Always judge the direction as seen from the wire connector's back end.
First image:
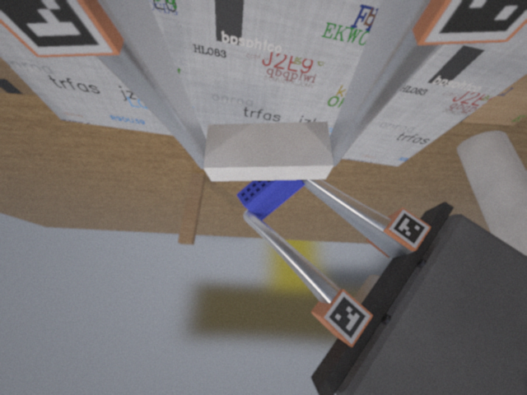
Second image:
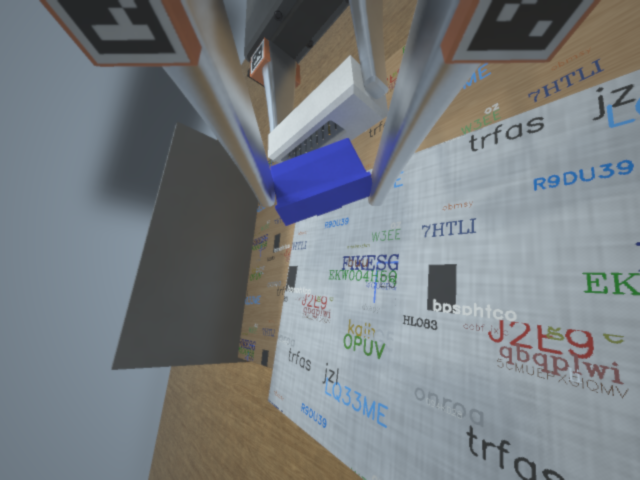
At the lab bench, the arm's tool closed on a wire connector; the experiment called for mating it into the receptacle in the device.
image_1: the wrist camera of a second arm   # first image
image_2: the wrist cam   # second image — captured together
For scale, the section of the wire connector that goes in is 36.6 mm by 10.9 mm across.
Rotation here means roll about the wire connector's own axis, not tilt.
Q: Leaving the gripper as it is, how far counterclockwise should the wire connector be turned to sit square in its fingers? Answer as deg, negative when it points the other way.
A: -14

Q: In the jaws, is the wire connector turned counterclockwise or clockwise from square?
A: Counterclockwise
